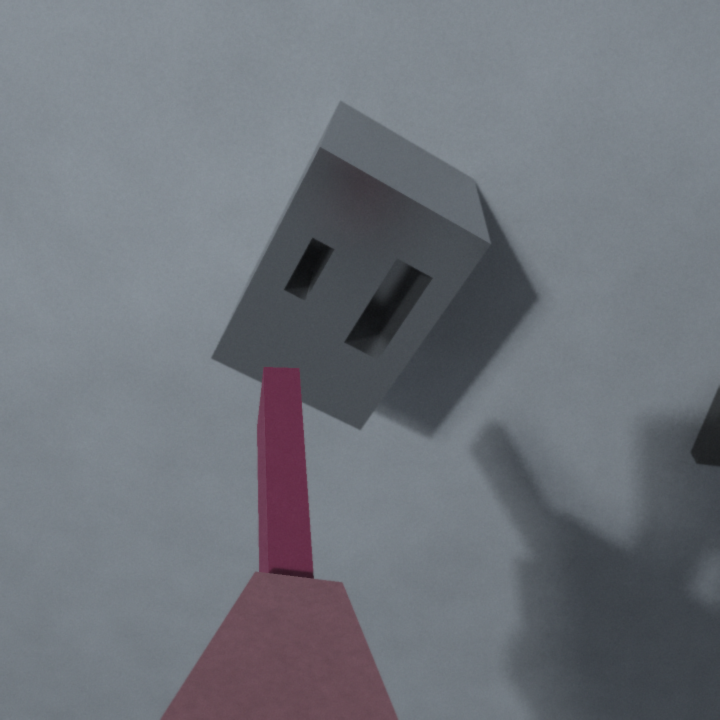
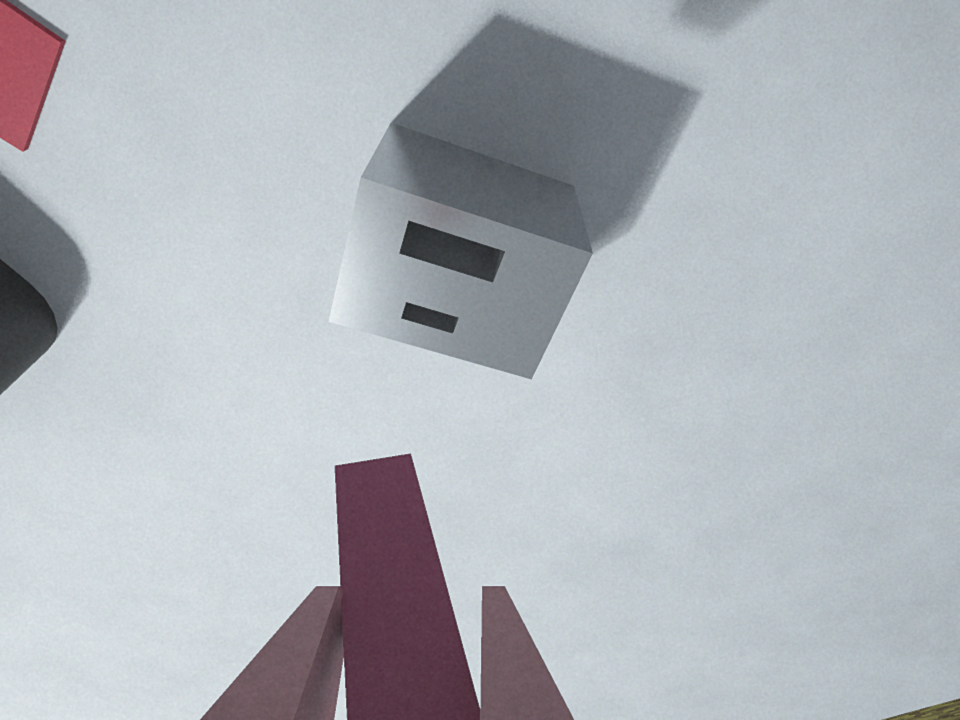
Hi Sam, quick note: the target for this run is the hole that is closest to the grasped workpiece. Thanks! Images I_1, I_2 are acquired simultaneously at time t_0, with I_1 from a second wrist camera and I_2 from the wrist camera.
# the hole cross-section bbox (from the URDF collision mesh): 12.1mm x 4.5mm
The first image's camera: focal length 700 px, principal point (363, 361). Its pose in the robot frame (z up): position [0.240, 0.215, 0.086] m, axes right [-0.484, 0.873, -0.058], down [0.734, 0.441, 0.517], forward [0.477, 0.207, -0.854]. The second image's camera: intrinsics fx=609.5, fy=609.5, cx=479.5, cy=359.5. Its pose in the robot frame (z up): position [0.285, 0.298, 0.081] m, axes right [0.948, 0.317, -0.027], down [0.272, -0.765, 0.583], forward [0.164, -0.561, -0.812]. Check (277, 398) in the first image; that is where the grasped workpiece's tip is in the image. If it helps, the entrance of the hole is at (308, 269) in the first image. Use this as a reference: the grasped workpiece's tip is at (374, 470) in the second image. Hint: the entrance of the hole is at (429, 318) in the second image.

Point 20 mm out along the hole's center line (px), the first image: (293, 320)
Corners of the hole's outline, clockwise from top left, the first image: (312, 237), (334, 249), (305, 300), (283, 289)
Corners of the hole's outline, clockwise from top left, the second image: (406, 301), (459, 317), (453, 333), (400, 318)
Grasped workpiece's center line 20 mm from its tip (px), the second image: (388, 555)
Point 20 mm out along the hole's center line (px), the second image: (420, 372)
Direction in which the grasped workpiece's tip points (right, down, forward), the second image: [-0.24, -0.37, 0.90]
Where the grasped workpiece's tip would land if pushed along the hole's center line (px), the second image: (411, 311)
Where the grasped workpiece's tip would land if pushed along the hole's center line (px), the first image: (320, 251)
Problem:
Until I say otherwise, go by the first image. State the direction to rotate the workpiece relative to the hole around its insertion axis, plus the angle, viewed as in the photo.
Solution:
clockwise, 19°
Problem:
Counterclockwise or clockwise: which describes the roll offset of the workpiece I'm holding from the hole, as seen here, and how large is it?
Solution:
Counterclockwise, 19°.
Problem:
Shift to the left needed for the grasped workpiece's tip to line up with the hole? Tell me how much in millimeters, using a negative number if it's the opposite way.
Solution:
+1.0
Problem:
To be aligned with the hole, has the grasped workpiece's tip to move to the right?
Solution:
No
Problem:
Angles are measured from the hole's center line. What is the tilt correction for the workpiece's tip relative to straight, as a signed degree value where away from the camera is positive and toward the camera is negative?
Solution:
+14°
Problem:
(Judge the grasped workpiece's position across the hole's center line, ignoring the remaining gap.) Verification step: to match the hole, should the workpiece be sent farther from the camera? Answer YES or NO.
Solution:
YES
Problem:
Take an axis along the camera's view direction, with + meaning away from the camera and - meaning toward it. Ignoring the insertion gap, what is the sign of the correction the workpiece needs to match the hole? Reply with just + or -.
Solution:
+
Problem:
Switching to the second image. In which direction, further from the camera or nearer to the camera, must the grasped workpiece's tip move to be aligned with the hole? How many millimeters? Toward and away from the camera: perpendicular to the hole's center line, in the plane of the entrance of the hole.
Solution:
Further, 0.6 mm
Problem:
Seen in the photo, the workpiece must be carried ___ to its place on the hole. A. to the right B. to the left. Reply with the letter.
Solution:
A
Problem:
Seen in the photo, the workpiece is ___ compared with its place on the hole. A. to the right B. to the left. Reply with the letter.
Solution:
B
